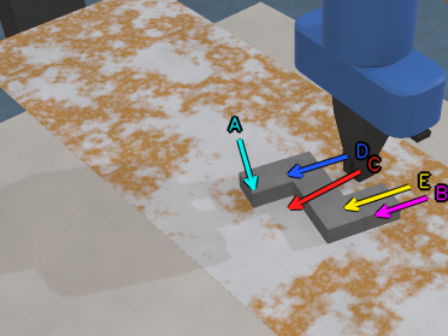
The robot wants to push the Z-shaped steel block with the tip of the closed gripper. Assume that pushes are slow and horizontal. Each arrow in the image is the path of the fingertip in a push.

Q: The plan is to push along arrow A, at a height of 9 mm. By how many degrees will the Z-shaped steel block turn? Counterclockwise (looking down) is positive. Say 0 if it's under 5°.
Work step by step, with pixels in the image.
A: The push goes from (239, 140) to (253, 187).
In the image, it goes mostly down.
The center of mass is at (318, 195).
The push's line passes left of the center of mass.
Pushing down, left of the center of mass, turns it counterclockwise.
Answer: 18
